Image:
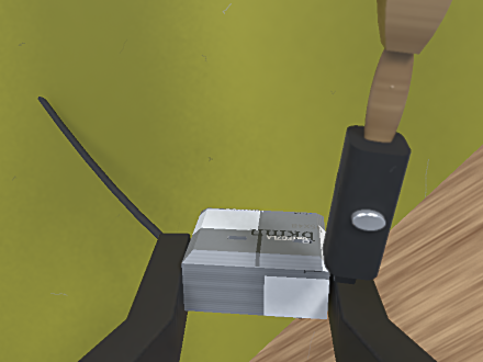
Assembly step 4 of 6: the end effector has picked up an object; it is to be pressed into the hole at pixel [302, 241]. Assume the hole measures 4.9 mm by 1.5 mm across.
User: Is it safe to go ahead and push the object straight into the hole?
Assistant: Not yet. Swing the object's back end 7° left and 5° away from the camera, pivoting on its tip. Move the object 10 mm left and 21 mm away from the camera. Then guide it straight in.

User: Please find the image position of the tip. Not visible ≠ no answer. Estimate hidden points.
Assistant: (344, 281)

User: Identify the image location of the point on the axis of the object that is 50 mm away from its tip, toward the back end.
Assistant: (400, 44)

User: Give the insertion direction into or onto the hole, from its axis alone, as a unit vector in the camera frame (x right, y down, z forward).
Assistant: [-0.01, 0.96, 0.28]

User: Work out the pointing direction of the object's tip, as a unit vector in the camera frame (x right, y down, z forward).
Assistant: [-0.11, 0.92, 0.38]

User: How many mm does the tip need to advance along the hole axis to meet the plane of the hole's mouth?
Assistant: 5 mm

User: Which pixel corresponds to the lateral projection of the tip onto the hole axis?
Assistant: (303, 223)

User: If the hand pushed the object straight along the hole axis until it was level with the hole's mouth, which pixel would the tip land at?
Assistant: (342, 302)

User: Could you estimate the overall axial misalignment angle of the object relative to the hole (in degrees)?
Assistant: 8°
